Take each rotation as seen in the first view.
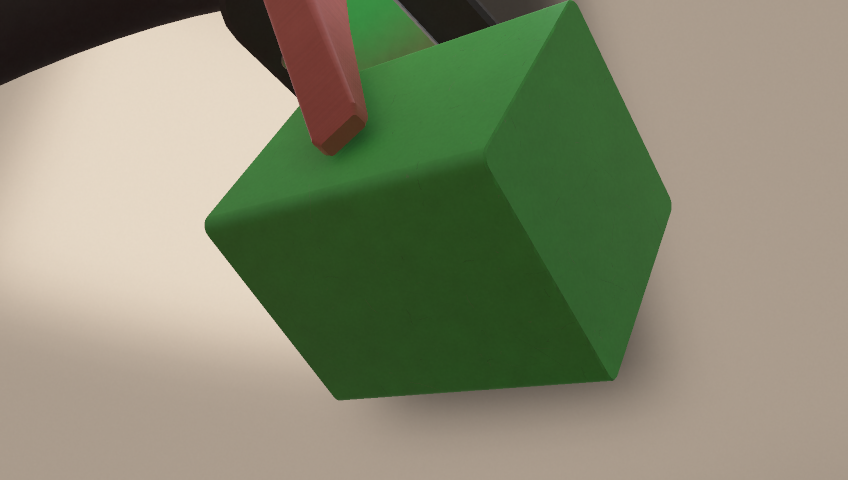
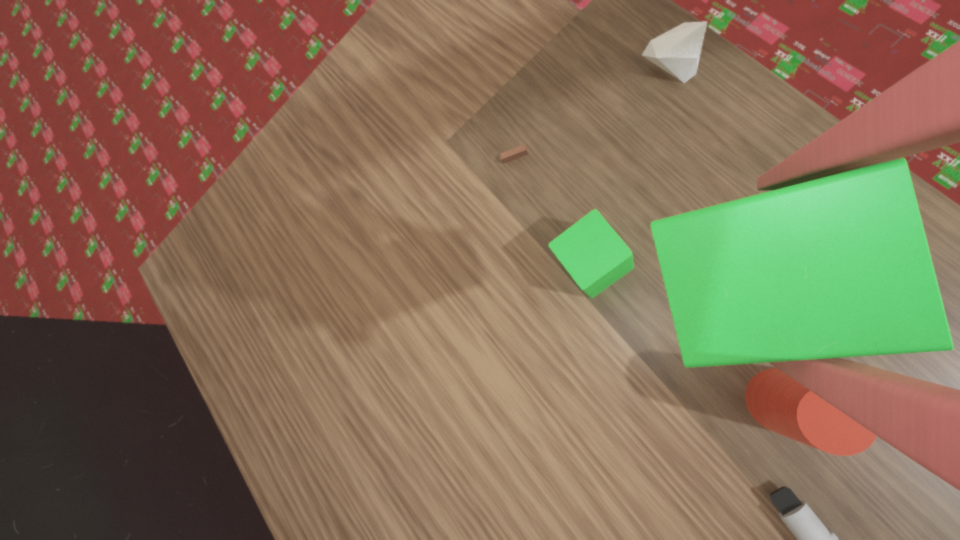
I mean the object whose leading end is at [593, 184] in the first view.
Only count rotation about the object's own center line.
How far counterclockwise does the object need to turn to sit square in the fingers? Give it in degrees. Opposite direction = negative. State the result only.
6
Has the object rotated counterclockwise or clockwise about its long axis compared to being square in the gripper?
clockwise
